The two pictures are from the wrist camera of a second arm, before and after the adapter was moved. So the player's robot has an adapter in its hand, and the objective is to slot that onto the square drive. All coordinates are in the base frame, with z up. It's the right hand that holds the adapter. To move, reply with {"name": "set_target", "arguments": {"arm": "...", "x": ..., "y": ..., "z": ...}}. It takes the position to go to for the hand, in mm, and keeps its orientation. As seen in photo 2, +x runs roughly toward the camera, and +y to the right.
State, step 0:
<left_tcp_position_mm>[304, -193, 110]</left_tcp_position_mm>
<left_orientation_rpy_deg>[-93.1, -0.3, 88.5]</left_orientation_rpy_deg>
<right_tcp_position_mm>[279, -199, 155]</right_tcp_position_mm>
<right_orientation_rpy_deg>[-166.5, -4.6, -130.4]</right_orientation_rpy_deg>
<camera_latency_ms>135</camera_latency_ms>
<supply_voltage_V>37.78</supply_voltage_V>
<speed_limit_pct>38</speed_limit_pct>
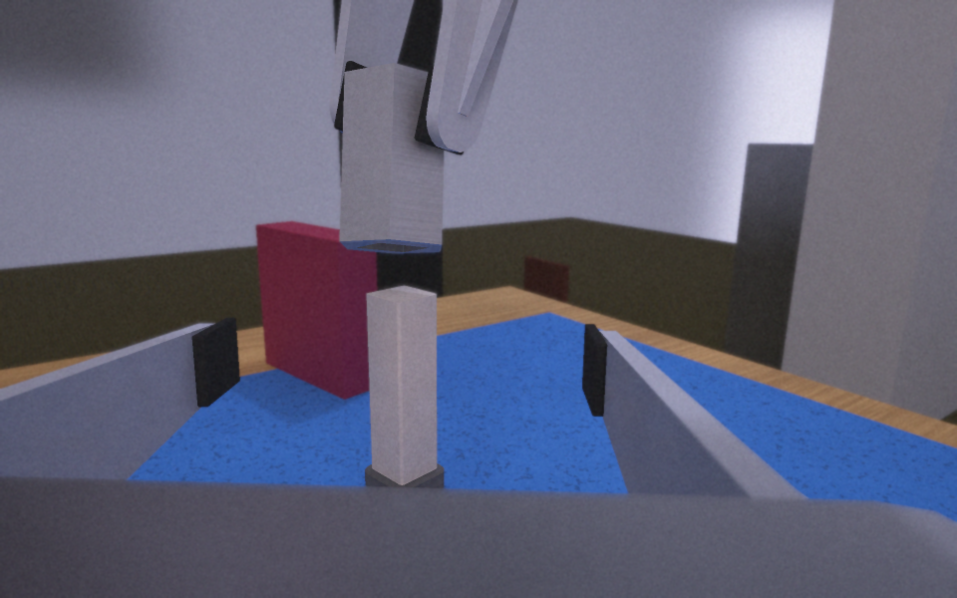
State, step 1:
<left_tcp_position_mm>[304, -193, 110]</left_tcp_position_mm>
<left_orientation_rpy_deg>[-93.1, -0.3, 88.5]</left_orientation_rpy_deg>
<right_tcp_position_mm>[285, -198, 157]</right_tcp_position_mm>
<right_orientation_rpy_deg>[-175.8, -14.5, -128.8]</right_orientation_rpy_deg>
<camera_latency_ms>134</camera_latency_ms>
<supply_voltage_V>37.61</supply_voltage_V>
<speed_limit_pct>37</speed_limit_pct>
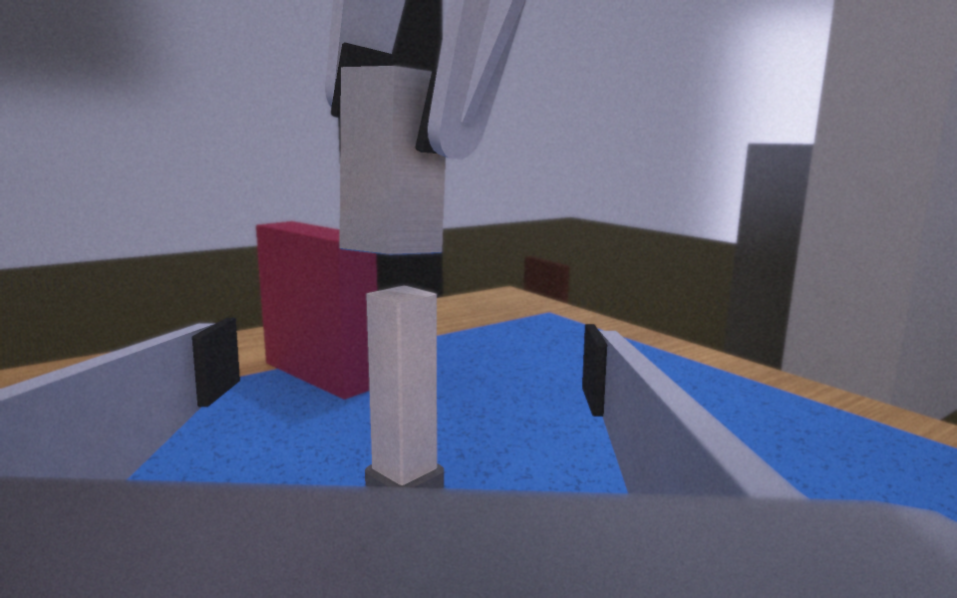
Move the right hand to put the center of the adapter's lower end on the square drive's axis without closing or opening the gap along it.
{"name": "set_target", "arguments": {"arm": "right", "x": 283, "y": -196, "z": 157}}
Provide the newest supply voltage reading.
37.61 V
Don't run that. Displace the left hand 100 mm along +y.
{"name": "set_target", "arguments": {"arm": "left", "x": 304, "y": -93, "z": 110}}
